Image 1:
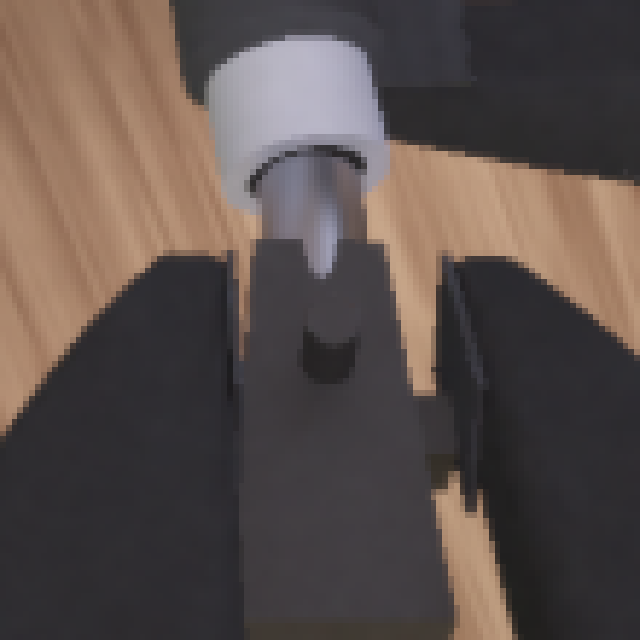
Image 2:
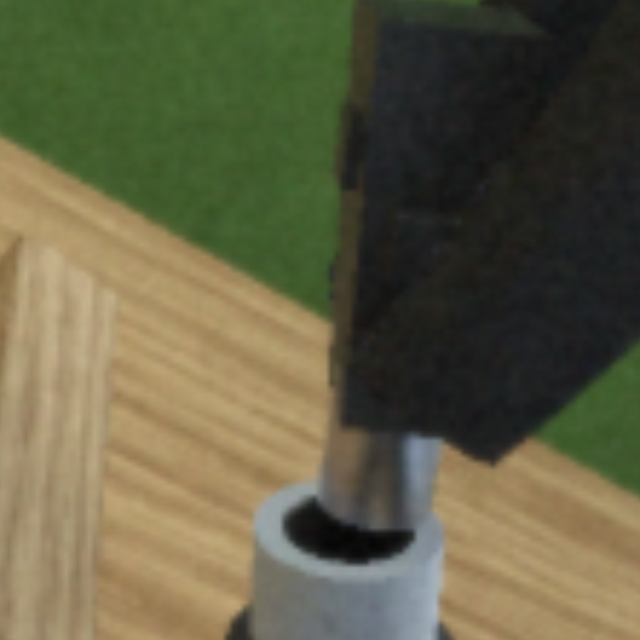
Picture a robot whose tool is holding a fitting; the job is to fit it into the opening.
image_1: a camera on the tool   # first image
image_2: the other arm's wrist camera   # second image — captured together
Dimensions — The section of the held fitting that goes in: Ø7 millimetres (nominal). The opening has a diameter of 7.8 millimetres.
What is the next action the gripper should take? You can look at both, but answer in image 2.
Tilt the fitting's rear end 5° to the left and 9° toward the viewer, pivoting on its tip. Move the fitting 1.4 mm to the left. Then slide it straight in.
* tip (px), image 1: [310, 182]
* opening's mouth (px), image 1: [307, 176]
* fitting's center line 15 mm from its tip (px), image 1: [322, 391]
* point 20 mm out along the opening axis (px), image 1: [366, 468]
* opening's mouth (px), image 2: [348, 527]
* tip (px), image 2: [373, 508]
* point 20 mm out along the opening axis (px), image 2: [366, 226]
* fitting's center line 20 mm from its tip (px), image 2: [422, 192]
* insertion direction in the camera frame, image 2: [-0.02, 0.93, 0.38]
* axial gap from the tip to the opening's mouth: 1.3 mm
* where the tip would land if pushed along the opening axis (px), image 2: [371, 526]
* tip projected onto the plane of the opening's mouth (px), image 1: [306, 166]
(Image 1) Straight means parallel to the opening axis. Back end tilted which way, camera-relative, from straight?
Toward the camera.
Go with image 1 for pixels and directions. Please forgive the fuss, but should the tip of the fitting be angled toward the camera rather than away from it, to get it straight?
Yes
